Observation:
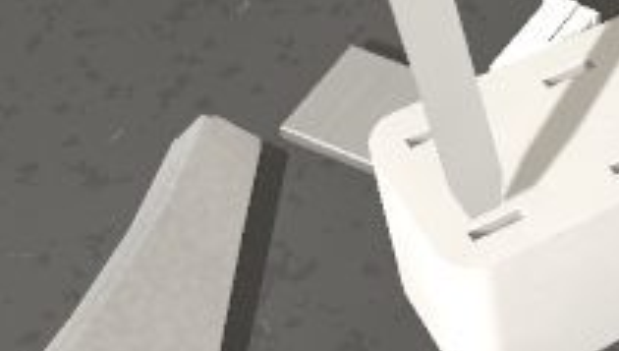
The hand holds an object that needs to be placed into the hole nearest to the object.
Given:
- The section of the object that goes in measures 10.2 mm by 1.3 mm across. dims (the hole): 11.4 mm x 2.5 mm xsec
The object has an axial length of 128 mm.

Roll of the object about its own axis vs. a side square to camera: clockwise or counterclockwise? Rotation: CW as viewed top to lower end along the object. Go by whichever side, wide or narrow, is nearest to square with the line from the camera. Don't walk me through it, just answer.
counterclockwise

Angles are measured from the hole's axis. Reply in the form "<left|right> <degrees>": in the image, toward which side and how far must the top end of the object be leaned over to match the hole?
right 6

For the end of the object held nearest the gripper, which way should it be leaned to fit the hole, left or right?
right

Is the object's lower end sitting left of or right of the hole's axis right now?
left

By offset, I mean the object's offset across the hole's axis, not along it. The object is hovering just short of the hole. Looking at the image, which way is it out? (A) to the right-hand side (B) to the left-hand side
B

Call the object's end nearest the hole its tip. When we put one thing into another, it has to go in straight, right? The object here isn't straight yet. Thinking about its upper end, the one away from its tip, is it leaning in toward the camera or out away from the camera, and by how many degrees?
Out away from the camera, 8 degrees.

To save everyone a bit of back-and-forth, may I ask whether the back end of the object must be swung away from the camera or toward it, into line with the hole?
Toward

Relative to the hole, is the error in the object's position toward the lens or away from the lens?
Toward the lens
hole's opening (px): (496, 223)
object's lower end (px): (485, 212)
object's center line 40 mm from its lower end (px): (436, 47)
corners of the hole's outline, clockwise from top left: (467, 231), (519, 207), (525, 216), (473, 240)
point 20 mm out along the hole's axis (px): (487, 157)

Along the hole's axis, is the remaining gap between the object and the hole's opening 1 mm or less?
no
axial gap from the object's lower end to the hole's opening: 6 mm
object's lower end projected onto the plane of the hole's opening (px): (488, 231)
